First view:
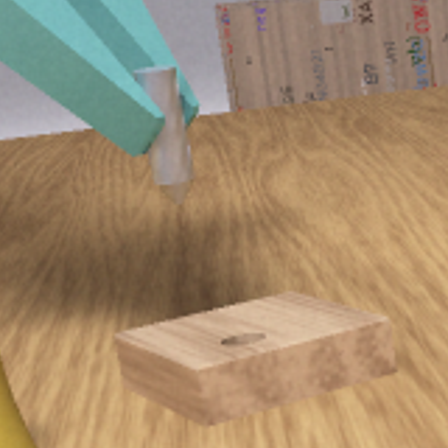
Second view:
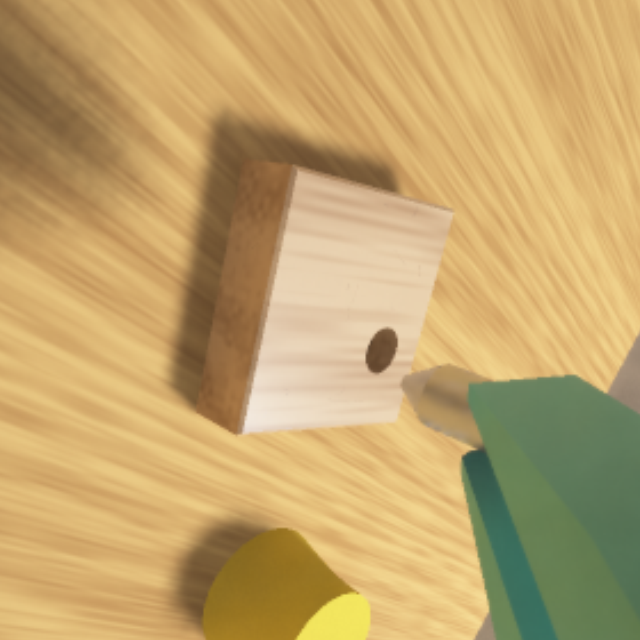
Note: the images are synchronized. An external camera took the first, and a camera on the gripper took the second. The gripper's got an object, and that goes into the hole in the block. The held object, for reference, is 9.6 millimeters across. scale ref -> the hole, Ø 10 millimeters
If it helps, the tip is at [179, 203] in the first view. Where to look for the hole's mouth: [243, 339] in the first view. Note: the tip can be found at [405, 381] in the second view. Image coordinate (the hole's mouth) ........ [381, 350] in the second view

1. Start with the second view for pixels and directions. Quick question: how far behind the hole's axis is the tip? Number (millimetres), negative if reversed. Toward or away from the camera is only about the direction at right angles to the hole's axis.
-30.5
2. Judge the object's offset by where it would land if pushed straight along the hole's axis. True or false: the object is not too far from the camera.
True
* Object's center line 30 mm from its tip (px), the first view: [155, 76]
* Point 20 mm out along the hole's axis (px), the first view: [229, 251]
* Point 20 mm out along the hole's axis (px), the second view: [465, 379]
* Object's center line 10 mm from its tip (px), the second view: [464, 406]
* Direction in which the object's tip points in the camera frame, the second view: [-0.66, -0.37, 0.66]
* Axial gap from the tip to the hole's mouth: 27.9 mm
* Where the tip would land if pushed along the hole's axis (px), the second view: [279, 333]
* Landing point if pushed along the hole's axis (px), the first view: [198, 317]
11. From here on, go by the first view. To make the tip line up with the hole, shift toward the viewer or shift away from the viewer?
Toward
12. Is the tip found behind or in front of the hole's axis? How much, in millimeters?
Behind, 29.2 mm
